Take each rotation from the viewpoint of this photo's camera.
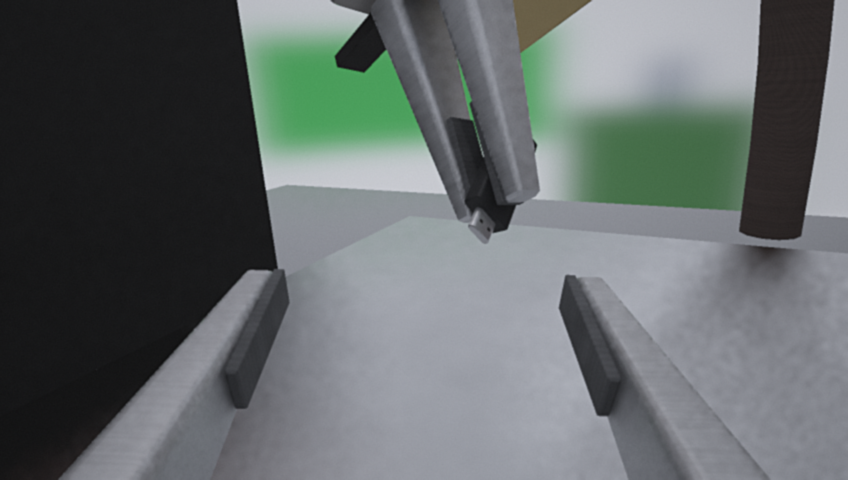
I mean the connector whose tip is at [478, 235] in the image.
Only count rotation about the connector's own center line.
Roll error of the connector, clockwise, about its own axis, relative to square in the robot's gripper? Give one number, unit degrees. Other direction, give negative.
8

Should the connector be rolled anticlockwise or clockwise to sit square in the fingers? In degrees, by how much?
Anticlockwise, 8 deg
